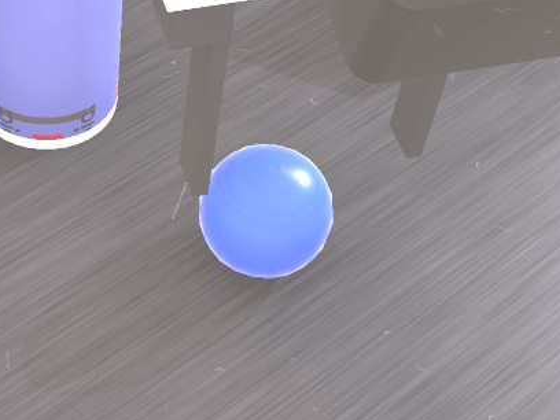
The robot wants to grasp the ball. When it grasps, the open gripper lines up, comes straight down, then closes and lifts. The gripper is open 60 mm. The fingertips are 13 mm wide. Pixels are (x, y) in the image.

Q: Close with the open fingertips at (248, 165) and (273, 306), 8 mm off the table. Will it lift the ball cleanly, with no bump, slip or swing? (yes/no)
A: yes
